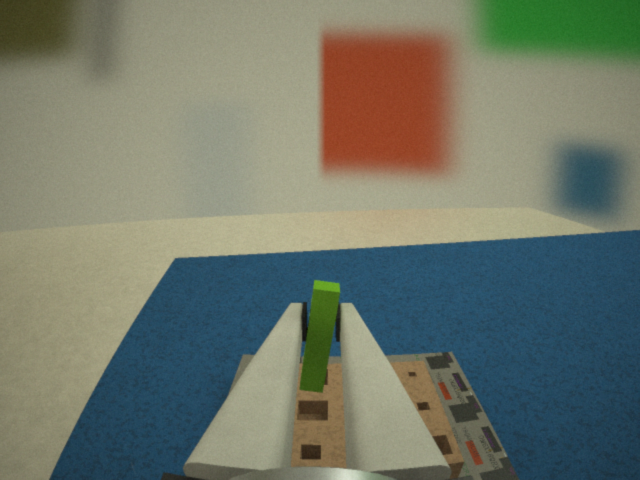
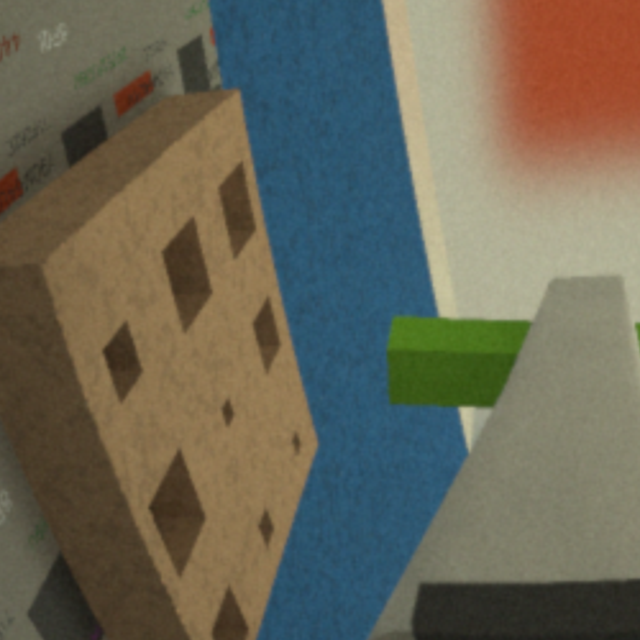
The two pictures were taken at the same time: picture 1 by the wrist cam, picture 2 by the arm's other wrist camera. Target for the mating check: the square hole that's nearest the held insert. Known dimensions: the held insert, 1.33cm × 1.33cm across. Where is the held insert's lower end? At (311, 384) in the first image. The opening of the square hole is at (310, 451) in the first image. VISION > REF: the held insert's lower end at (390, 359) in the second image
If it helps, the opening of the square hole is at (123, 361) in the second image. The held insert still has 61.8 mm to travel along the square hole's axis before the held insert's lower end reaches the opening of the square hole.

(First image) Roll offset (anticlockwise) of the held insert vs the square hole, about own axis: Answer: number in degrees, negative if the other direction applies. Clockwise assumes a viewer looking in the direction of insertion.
0
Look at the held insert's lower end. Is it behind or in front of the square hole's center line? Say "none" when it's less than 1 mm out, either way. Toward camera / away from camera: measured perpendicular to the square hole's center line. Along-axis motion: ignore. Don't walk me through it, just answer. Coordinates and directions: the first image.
none
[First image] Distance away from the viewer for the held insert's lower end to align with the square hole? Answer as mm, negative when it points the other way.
0
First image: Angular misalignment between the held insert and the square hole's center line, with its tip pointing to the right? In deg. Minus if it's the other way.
-8
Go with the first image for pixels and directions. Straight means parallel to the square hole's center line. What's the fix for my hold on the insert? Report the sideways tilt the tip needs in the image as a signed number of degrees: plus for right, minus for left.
8°
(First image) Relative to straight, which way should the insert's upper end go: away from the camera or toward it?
Its upper end should go toward the camera.
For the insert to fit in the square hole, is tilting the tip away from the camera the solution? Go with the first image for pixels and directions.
Yes
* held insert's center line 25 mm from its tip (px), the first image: (317, 349)
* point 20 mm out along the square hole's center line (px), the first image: (310, 433)
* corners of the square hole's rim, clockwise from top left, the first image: (301, 444), (321, 444), (320, 459), (300, 459)
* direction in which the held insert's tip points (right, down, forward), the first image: [-0.14, 0.96, 0.22]
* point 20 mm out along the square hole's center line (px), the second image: (202, 360)
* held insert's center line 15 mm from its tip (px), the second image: (463, 362)
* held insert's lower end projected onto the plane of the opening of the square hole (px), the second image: (126, 367)
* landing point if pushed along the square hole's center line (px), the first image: (313, 451)
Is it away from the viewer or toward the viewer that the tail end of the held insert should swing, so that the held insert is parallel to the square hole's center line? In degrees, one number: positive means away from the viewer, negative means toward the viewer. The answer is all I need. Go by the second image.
-7
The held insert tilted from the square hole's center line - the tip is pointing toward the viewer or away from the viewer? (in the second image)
toward
